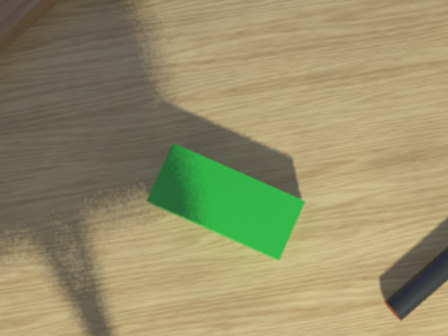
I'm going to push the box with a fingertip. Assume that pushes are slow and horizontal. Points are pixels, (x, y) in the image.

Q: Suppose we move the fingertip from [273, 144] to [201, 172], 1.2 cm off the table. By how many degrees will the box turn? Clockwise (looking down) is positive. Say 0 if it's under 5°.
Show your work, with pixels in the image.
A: In the image, it goes mostly left.
The center of mass is at [226, 203].
The push's line passes above the center of mass.
Pushing left, above the center of mass, turns it counterclockwise.
Answer: -23
